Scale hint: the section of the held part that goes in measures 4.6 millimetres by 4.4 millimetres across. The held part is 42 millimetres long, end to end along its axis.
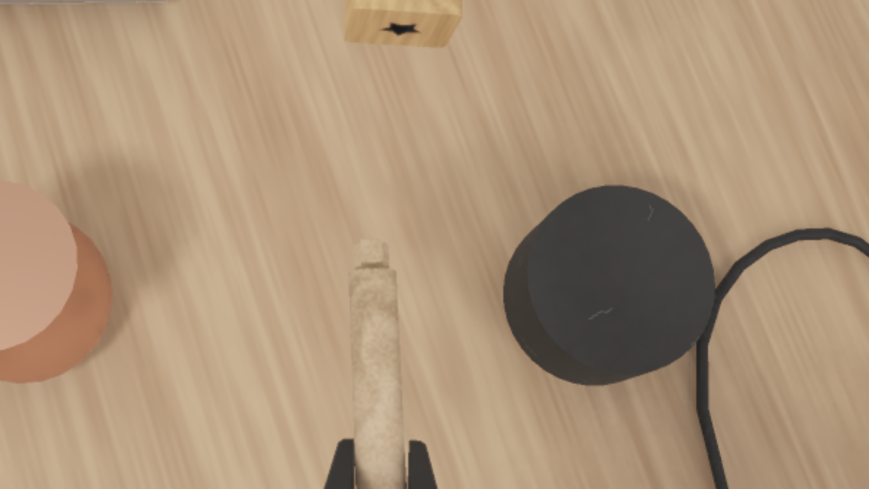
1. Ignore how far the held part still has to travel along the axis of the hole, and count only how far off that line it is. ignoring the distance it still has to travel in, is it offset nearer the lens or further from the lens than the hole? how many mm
further from the lens, 25 mm
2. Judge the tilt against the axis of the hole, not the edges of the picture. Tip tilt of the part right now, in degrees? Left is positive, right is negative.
+4°
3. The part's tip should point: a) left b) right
b
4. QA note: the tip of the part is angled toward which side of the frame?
Left
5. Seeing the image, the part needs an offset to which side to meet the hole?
The right
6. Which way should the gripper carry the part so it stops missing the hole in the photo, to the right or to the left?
It should carry it to the right.
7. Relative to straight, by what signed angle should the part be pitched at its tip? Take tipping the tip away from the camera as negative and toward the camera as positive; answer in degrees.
+7°
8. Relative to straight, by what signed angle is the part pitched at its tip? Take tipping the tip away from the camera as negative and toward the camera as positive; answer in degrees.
-7°
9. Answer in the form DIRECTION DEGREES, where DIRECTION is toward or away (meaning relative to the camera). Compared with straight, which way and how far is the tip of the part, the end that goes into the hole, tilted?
away 7
